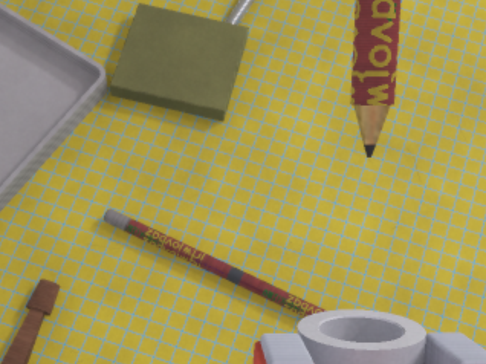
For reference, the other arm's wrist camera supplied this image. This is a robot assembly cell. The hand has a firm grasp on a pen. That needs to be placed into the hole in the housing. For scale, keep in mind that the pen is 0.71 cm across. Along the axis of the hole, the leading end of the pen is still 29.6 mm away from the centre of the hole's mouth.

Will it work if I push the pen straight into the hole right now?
Yes. It's lined up and straight, so slide it straight in.
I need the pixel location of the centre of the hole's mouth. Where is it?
[360, 328]
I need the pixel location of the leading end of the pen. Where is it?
[369, 157]
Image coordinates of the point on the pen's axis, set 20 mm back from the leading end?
[376, 30]
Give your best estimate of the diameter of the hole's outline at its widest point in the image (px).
84 px
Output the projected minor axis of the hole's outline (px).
26 px
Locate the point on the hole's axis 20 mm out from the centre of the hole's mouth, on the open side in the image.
[367, 216]
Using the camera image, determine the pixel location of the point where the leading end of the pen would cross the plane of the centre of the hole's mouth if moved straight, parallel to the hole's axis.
[359, 324]
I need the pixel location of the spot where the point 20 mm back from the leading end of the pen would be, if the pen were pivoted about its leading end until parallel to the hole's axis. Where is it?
[376, 30]
